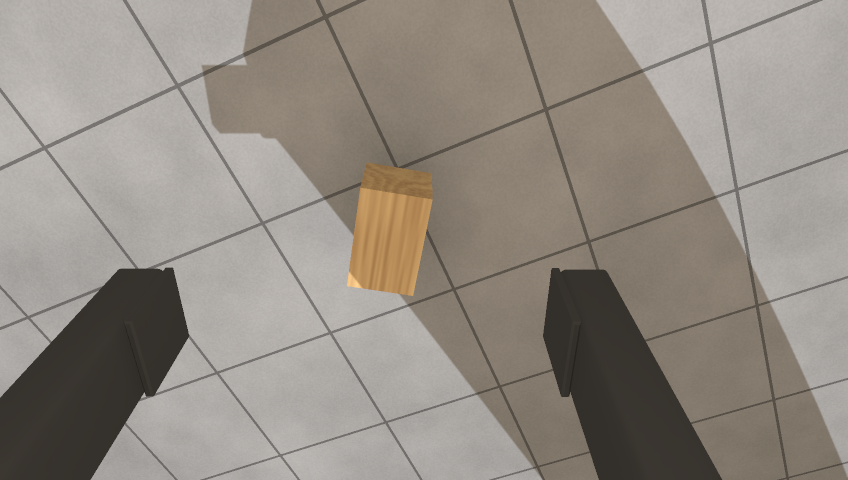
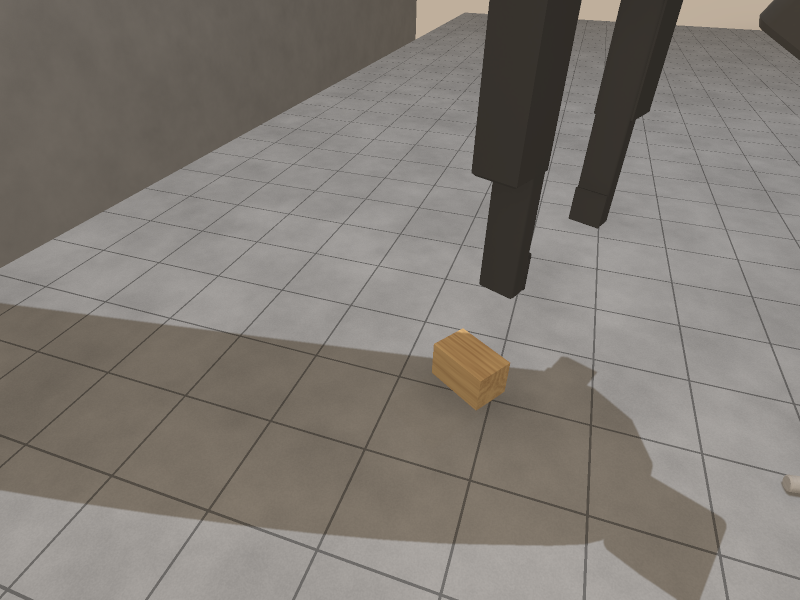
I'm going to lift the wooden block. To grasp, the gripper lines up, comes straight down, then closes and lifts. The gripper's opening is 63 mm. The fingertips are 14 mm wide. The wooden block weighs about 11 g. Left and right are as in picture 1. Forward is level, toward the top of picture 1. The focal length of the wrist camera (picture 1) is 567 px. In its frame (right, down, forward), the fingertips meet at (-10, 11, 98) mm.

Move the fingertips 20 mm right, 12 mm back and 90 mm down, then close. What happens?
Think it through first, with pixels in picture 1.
Open fingertips: (354, 175) and (550, 175)
Their height above the table: 10 mm
Way in: clear.
The fingers overlap it by 12 mm from their tips.
They meet a corner or a slope.
That's too steep for friction to hold.
Answer: It slips out as the fingers close.

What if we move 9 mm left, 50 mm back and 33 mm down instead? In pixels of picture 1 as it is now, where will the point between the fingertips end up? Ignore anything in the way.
(351, 388)
